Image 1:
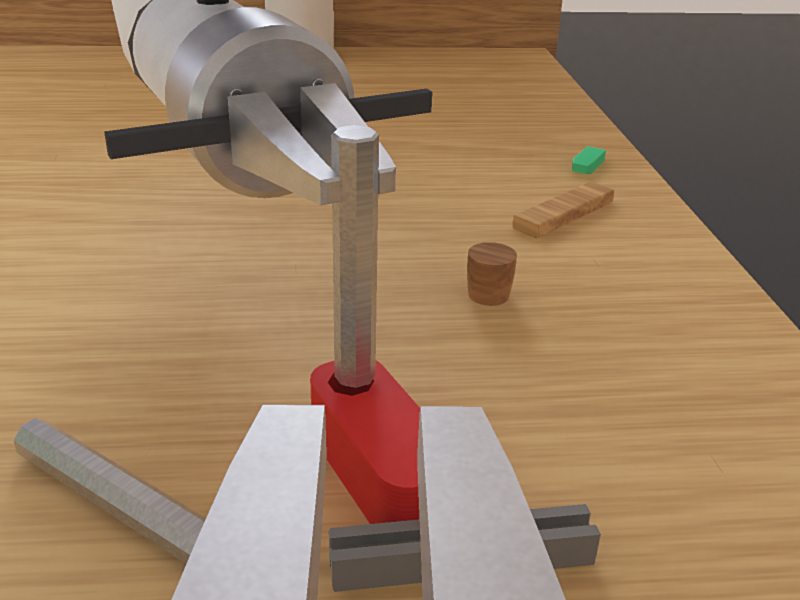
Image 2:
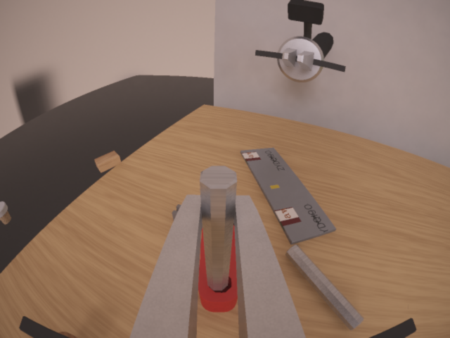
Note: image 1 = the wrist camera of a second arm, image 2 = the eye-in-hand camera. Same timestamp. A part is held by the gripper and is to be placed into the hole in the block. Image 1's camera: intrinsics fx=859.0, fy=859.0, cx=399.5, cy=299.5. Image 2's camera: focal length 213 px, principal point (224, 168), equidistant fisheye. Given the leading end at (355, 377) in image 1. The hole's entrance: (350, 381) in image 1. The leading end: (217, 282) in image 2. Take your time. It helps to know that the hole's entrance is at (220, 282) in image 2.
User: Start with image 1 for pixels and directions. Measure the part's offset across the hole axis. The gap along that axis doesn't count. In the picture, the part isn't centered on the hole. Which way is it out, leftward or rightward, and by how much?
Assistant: Rightward, 1.6 mm

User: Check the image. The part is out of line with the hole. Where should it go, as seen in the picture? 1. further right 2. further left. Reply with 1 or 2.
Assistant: 2

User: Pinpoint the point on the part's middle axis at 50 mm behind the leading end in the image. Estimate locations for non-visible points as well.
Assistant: (355, 262)

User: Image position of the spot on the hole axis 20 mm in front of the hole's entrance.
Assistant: (350, 338)

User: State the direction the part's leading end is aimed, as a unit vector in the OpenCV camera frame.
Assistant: [-0.03, 0.86, 0.51]

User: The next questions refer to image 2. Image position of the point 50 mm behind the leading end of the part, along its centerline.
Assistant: (217, 245)

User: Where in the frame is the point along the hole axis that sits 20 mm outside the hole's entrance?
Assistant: (220, 270)

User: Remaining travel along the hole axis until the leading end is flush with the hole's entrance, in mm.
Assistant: 1.4 mm

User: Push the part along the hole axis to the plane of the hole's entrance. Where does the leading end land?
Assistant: (217, 282)

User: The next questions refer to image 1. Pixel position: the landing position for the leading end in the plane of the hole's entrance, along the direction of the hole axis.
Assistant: (355, 380)
